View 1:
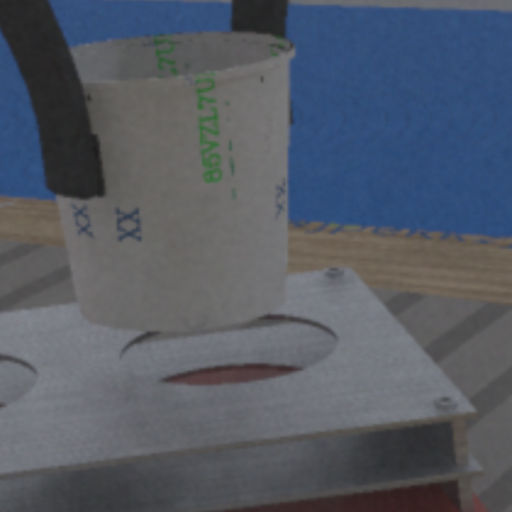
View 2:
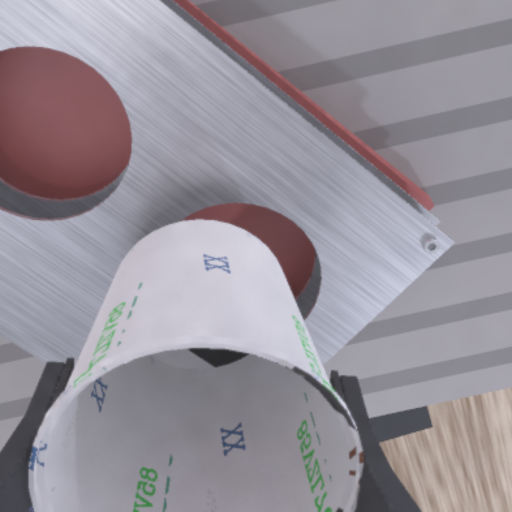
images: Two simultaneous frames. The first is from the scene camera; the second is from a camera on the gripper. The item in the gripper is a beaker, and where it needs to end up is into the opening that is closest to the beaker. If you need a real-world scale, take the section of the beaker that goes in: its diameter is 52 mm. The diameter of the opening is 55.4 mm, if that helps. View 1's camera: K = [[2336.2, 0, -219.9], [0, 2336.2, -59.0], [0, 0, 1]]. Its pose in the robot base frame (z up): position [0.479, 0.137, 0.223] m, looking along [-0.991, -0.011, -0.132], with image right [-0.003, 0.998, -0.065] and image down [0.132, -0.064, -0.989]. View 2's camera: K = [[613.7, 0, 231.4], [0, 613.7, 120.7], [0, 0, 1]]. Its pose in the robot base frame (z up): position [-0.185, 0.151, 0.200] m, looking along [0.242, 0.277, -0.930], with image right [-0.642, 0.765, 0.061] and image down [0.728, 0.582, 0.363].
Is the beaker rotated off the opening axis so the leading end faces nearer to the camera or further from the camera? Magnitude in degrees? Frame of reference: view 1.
nearer, 2.0 degrees

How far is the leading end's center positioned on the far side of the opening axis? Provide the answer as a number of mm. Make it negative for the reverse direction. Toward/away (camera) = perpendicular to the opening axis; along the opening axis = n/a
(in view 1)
-5.8

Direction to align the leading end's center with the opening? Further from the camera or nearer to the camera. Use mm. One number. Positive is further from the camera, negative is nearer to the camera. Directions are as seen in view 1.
5.8

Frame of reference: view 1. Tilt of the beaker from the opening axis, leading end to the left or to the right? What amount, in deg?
left, 1.2 degrees

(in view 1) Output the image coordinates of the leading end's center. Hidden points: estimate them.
[182, 302]

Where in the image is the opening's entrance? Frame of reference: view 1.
[227, 347]

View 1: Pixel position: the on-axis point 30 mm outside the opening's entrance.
[214, 234]

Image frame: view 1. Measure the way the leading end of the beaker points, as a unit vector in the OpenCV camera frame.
[0.11, 0.99, 0.10]

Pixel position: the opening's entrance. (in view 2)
[236, 280]

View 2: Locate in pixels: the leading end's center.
[199, 297]

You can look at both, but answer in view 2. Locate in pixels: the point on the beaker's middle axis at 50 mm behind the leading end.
[198, 429]

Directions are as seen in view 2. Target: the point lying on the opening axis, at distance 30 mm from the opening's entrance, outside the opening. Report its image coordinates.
[237, 341]

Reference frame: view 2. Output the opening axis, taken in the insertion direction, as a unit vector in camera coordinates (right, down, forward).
[0.00, -0.32, 0.95]

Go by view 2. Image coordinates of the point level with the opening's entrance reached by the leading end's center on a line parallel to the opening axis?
[202, 270]

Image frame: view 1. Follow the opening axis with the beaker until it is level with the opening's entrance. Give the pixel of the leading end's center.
[188, 358]
